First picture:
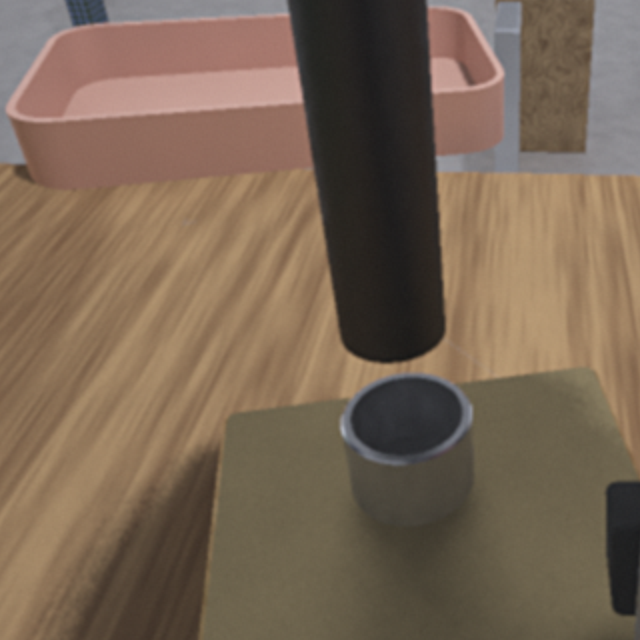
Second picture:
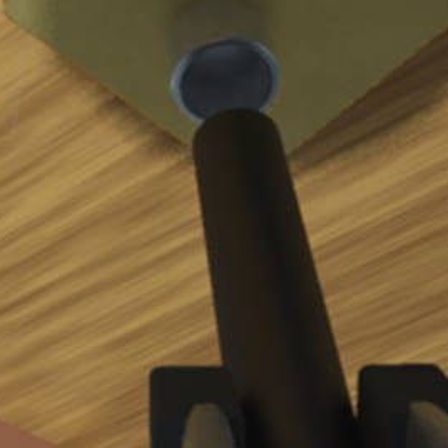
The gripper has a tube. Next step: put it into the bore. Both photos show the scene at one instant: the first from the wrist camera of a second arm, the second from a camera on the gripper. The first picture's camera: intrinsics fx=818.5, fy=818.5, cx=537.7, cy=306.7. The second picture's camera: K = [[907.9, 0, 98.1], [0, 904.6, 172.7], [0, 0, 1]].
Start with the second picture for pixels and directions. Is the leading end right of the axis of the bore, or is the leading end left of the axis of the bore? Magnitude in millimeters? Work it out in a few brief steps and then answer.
Leading end at (236, 143), bore at (226, 85)
Gap along the axis ≈ 17.8 mm
Pushed straight in, it lands at (225, 90)
Its miss has a component of 1.7 px left
Scale that way ≈ 5.01 px/mm
Offset = 1.7 / 5.01 = 0.3 mm
Final answer: 0.3 mm left
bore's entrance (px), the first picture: (406, 414)
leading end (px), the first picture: (393, 329)
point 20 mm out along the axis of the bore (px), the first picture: (397, 321)
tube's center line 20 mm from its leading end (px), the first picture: (381, 219)
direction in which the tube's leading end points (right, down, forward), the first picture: [-0.02, 0.80, 0.60]
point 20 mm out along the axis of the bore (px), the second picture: (238, 146)
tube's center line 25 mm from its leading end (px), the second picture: (254, 235)
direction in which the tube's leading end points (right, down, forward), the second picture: [0.00, -0.63, 0.77]
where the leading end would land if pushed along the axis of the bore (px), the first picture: (402, 411)
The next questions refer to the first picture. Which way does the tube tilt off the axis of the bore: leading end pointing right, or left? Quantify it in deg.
0 deg
